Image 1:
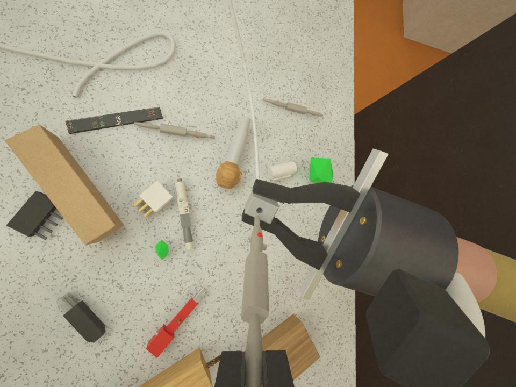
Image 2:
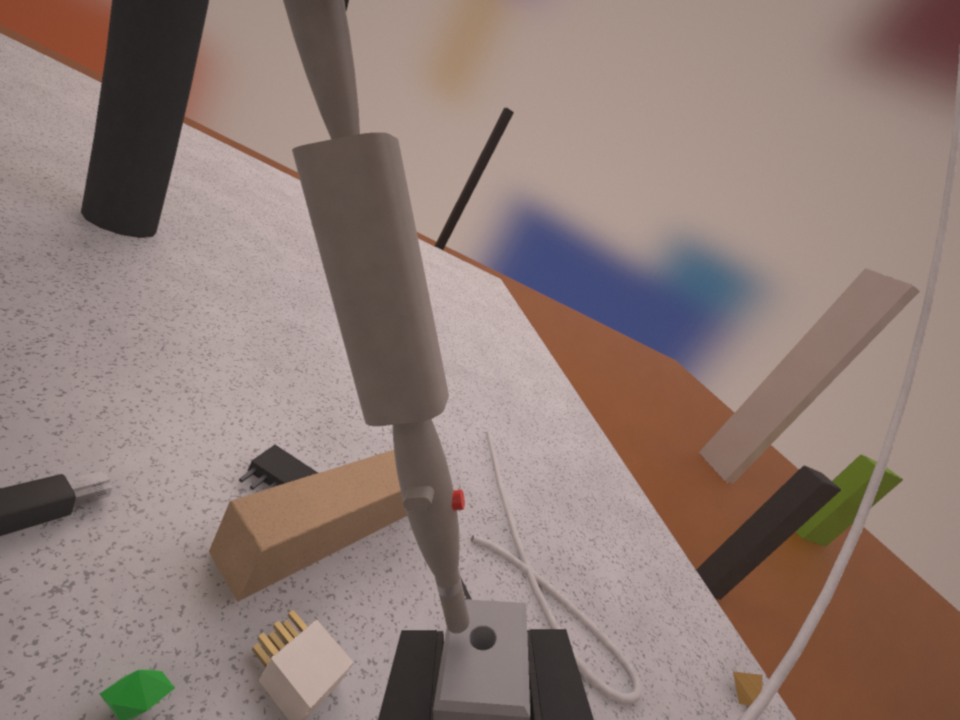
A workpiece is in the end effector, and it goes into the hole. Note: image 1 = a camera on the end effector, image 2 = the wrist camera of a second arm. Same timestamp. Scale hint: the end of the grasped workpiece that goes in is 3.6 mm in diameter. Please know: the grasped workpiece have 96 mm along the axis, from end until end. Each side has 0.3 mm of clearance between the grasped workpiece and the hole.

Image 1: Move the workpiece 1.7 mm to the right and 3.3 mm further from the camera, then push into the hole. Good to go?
Not yet. That move goes the wrong way. Tilt the workpiece's tail end 2.6 degrees to the right and 9.0 degrees nearer to the camera, pivoting on its tip. Shift the workpiece 1.7 mm to the right and 3.3 mm nearer to the camera. Then slide it straight in.
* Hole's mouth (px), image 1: [259, 210]
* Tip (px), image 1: [257, 217]
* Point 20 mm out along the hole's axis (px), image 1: [260, 225]
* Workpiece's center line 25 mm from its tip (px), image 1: [256, 243]
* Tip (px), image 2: [458, 623]
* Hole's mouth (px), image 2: [482, 637]
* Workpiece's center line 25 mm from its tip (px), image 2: [425, 482]
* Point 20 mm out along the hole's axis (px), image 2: [483, 526]
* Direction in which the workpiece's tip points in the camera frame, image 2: [0.16, 0.94, 0.31]
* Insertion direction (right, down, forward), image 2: [0.00, 0.96, 0.29]
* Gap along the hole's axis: 2.6 mm
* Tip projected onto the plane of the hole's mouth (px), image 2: [458, 636]
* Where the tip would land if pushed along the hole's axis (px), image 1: [257, 215]
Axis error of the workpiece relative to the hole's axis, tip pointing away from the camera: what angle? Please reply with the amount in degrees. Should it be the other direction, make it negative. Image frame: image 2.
1.2
